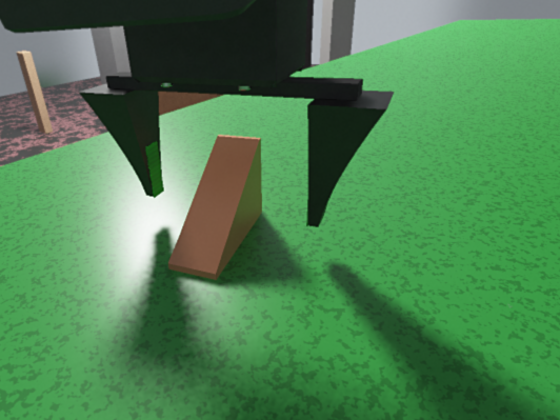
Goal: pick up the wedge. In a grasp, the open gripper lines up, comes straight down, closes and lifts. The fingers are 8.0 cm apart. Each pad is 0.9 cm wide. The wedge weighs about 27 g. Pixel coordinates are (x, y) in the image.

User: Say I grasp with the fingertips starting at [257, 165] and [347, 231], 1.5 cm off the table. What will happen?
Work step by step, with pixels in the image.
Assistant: Way in: clear.
Between the pads: nothing. They close 0.6 cm to the side of it.
Answer: The fingers miss it, and close on air.
